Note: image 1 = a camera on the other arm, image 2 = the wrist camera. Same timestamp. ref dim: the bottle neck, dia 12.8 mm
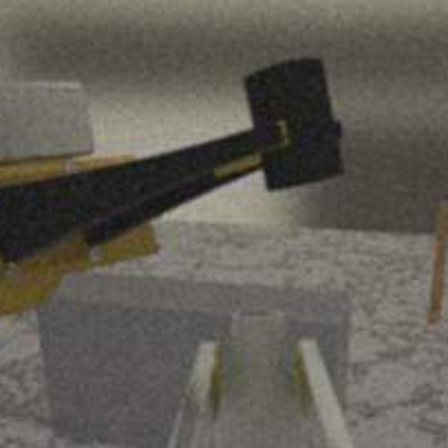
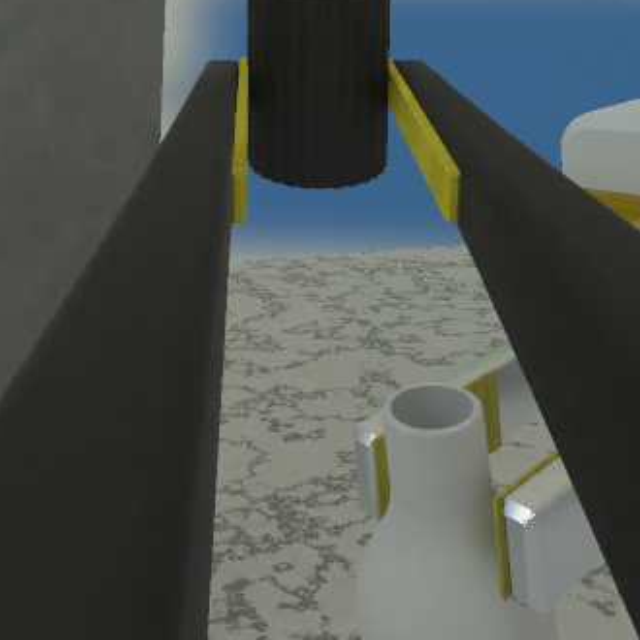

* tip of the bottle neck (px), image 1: (257, 314)
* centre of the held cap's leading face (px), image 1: (305, 182)
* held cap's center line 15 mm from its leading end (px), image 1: (292, 118)
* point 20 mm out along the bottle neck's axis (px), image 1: (254, 230)
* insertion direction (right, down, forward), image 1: [0.02, 0.97, 0.24]
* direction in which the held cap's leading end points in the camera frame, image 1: [0.22, 0.95, 0.22]
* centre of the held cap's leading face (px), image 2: (317, 160)
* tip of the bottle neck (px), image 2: (431, 406)
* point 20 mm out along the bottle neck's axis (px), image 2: (413, 248)
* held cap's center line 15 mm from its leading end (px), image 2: (318, 54)
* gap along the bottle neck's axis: 30.9 mm
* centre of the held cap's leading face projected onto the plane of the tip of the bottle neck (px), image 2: (342, 386)
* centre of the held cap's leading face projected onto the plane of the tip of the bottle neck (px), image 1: (307, 310)
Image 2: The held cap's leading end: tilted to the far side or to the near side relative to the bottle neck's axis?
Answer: far side
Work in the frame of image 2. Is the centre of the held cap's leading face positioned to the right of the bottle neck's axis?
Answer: no
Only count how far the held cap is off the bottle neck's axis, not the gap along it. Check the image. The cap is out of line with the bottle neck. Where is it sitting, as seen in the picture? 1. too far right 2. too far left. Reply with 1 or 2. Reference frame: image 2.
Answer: 2
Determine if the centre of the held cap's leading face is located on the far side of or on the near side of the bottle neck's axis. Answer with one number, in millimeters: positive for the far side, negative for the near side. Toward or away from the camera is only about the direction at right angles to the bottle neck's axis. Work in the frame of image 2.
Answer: +6.5
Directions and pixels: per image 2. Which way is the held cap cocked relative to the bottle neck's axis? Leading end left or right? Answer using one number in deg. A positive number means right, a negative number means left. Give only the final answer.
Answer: -7
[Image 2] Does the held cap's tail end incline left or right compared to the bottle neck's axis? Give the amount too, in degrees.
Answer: 7 degrees right
